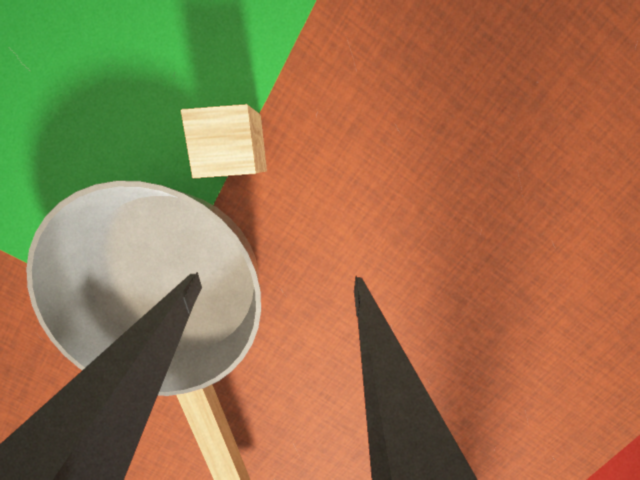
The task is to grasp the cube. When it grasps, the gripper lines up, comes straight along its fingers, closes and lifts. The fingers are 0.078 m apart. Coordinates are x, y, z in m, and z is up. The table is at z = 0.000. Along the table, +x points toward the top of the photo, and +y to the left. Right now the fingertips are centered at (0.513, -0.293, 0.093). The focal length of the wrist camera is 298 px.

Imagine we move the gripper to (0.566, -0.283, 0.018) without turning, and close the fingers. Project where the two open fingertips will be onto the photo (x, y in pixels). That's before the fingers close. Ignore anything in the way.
(220, 169) and (330, 171)

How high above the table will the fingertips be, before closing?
0.018 m

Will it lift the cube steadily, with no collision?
No
